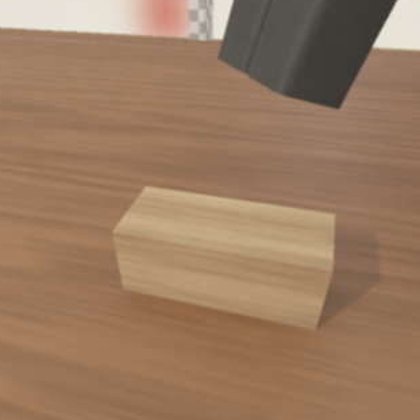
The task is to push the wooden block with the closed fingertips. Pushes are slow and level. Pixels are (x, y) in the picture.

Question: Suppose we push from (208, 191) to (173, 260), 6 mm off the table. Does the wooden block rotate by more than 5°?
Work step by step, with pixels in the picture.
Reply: In the picture, it goes mostly down.
The center of mass is at (224, 253). Projected to the push's height, it's at (223, 271).
The push's line passes left of the center of mass.
Pushing down, left of the center of mass, turns it counterclockwise.
Answer: Yes.
